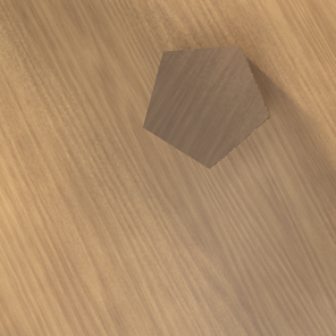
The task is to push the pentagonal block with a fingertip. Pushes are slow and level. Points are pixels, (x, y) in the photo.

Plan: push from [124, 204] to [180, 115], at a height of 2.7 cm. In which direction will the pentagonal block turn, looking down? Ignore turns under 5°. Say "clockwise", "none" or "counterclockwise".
clockwise
